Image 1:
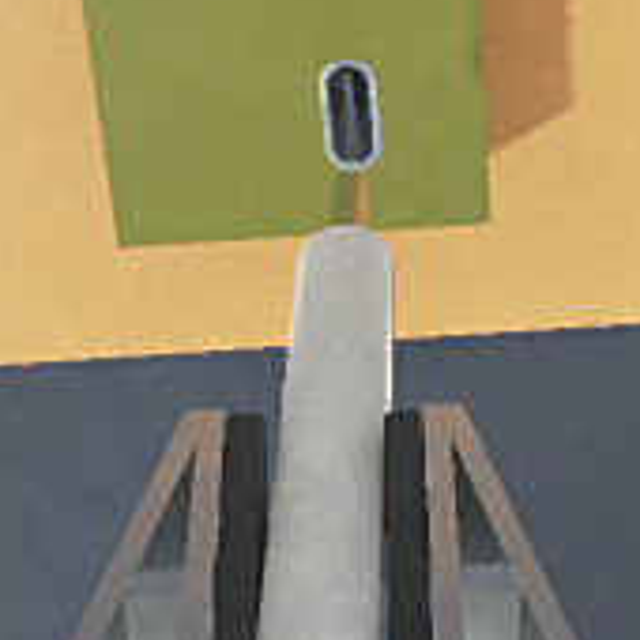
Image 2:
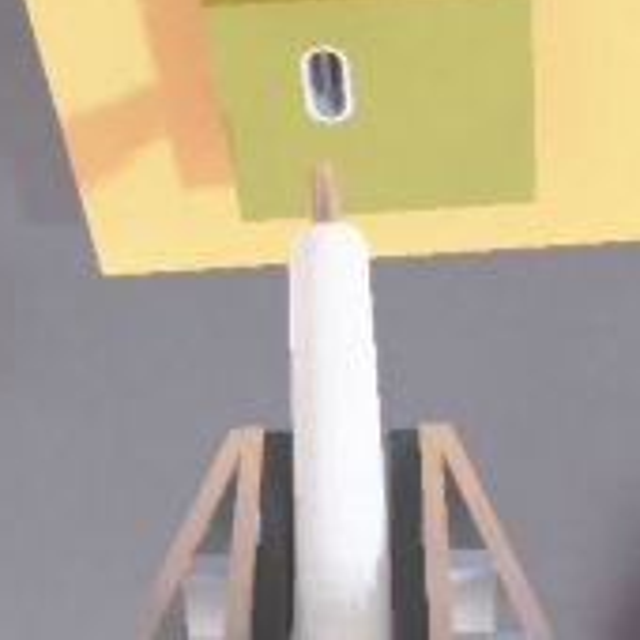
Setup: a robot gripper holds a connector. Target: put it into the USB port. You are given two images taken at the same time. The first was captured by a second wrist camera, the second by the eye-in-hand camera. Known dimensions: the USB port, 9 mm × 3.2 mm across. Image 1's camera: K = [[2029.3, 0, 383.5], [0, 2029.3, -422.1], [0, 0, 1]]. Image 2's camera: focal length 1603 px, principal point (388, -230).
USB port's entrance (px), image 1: (350, 115)
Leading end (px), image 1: (351, 217)
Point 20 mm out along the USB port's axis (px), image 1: (348, 296)
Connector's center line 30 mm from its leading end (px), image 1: (326, 559)
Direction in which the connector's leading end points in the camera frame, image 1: [0.03, -0.35, 0.94]
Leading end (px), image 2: (324, 191)
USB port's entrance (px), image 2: (326, 84)
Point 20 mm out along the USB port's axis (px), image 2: (326, 267)
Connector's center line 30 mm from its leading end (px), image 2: (341, 531)
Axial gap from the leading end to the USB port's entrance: 12.1 mm
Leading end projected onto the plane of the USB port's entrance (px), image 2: (325, 85)
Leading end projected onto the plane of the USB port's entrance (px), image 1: (352, 113)
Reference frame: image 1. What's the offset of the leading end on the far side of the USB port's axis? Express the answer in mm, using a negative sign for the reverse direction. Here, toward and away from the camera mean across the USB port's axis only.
-0.1
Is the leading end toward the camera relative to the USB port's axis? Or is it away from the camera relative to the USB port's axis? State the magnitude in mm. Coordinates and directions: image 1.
Toward, 0.1 mm
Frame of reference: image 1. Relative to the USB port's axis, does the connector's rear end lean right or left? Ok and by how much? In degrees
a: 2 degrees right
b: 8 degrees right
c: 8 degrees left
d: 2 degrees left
d
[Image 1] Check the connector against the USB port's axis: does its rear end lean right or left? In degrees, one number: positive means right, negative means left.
-2
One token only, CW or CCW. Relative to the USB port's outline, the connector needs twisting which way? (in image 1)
CCW
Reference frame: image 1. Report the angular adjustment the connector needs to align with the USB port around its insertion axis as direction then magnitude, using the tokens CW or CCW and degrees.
CCW 4
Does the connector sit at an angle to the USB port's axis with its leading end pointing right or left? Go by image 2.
Left
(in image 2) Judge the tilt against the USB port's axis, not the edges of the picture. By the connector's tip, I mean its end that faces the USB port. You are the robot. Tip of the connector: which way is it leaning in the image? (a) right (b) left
b
